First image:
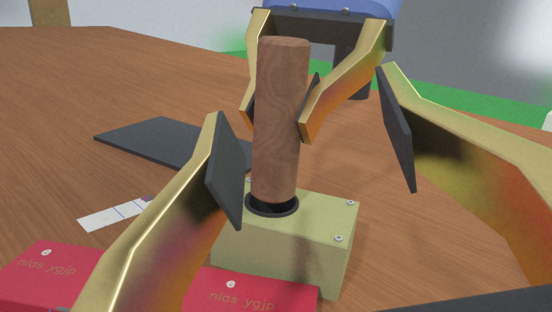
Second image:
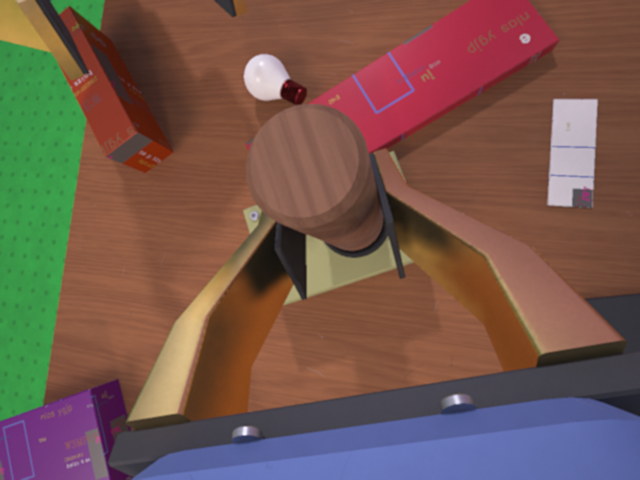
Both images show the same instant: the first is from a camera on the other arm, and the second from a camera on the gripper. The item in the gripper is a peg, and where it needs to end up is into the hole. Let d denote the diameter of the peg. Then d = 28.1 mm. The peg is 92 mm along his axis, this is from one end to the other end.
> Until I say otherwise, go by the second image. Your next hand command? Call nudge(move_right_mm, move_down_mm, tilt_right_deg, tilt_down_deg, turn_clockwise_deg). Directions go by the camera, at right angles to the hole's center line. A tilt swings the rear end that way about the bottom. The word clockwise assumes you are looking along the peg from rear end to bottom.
nudge(0.1, -0.2, 0, -1, 0)
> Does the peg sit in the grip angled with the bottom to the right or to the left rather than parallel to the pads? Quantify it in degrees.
right, 1°
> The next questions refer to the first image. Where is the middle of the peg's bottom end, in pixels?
[272, 193]
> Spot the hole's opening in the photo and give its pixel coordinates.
[271, 200]
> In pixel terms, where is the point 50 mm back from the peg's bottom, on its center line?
[278, 116]
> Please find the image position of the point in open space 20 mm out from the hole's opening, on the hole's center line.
[273, 171]
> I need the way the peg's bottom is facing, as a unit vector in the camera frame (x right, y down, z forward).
[-0.08, 0.91, 0.40]
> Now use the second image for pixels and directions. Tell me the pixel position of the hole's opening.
[353, 221]
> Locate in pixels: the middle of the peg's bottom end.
[352, 220]
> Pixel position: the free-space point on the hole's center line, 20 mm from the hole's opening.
[348, 214]
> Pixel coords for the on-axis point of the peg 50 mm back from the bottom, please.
[334, 199]
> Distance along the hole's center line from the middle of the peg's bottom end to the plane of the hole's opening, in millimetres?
5 mm
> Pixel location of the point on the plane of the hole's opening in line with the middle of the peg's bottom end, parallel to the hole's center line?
[353, 221]
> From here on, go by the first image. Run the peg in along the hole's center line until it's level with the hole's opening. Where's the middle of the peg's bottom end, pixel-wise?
[272, 200]
